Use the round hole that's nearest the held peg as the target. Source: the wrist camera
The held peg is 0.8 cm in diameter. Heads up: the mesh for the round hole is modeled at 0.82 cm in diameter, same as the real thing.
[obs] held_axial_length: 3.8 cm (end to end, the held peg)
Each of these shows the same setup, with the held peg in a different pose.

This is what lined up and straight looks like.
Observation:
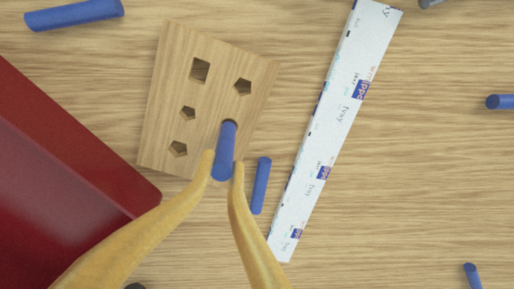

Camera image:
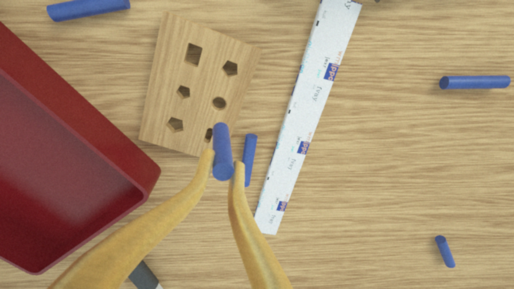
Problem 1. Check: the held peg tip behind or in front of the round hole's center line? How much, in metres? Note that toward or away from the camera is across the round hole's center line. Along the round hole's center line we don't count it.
Behind, 0.0028 m
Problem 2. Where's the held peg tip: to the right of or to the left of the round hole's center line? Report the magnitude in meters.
Right, 0.0041 m
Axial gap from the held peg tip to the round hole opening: 0.0283 m

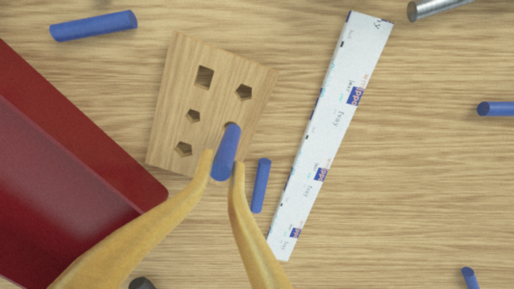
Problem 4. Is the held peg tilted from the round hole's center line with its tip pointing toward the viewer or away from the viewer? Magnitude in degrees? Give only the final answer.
Away, 1°
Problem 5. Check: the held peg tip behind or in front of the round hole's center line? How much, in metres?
In front, 0.0042 m
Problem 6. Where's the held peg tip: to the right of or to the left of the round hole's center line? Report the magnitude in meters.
Right, 0.0016 m
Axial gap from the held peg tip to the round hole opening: 0.0108 m

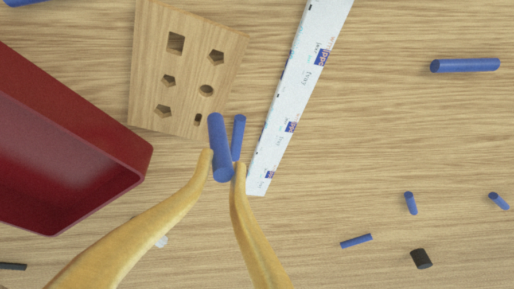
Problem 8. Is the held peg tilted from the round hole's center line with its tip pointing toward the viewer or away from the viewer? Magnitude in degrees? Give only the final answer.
Away, 5°
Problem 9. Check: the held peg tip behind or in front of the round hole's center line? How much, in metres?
In front, 0.0042 m
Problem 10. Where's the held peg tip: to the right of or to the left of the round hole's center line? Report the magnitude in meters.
Right, 0.0059 m
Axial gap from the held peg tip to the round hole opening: 0.0304 m

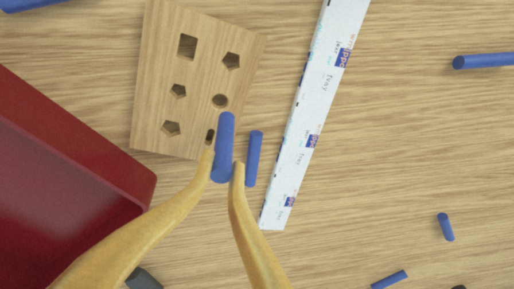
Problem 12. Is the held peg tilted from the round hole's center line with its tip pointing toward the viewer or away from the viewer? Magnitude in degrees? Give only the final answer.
Toward, 8°
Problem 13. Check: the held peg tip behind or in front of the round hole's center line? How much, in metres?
Behind, 0.0033 m
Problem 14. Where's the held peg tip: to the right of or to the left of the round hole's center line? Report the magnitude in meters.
Right, 0.0028 m
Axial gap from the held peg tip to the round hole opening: 0.0127 m

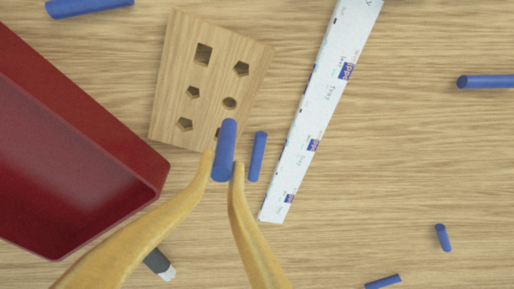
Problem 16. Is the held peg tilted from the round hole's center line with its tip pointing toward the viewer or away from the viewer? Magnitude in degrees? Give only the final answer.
Away, 1°
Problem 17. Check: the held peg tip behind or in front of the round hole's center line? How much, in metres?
In front, 0.0006 m
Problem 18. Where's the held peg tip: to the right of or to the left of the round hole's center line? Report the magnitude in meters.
Right, 0.0012 m
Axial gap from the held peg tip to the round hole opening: 0.0245 m

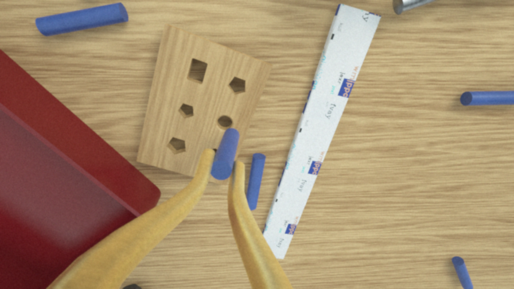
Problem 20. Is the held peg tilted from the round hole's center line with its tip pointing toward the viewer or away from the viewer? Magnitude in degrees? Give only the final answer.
Away, 3°
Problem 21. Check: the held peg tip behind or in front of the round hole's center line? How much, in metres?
Behind, 0.0013 m
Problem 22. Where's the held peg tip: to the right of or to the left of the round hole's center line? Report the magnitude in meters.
Right, 0.0043 m
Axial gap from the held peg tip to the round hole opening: 0.0118 m

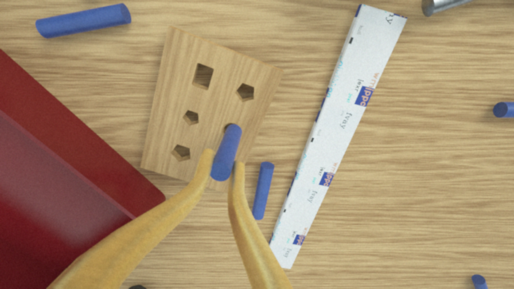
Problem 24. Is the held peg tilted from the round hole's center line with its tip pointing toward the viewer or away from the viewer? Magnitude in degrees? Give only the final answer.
Away, 1°
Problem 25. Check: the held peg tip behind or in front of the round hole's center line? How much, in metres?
In front, 0.0015 m
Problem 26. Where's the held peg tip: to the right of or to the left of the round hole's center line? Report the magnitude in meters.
Right, 0.0014 m
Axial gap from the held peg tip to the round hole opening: 0.0025 m
